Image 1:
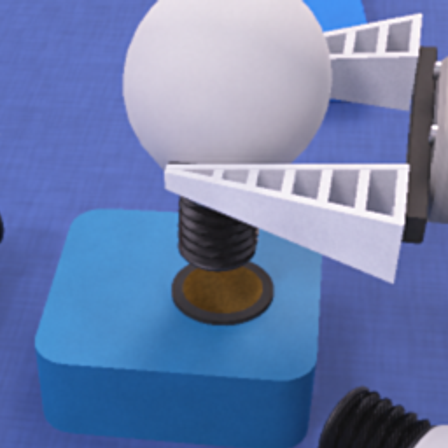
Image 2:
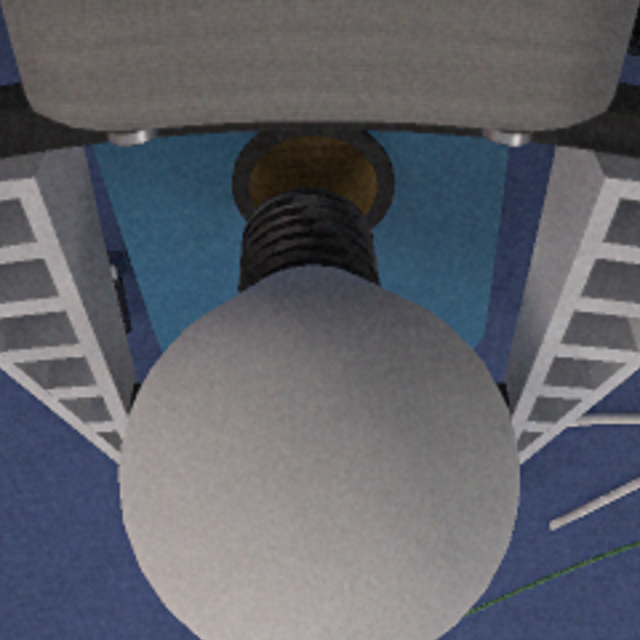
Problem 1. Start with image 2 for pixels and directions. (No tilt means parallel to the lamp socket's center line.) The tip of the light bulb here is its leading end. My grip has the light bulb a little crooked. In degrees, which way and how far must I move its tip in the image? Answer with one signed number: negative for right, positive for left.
-2°
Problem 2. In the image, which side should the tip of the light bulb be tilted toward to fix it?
Right
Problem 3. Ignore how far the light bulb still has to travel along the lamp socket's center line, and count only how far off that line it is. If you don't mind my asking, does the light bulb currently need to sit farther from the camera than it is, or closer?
closer
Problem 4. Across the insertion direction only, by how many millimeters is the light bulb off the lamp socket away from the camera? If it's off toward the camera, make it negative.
+2 mm
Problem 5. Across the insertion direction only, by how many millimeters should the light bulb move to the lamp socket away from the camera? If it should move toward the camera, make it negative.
-2 mm
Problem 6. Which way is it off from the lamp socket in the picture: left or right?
Left
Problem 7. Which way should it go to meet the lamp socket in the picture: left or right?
Right
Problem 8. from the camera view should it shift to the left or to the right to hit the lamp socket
to the right
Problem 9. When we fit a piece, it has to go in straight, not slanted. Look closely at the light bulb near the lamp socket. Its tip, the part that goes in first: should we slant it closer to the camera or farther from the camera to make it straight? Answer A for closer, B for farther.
A
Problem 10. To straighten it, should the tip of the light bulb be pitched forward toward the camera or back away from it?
The tip should be pitched forward toward the camera.
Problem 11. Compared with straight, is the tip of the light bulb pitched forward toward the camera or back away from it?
The tip is pitched back away from the camera.
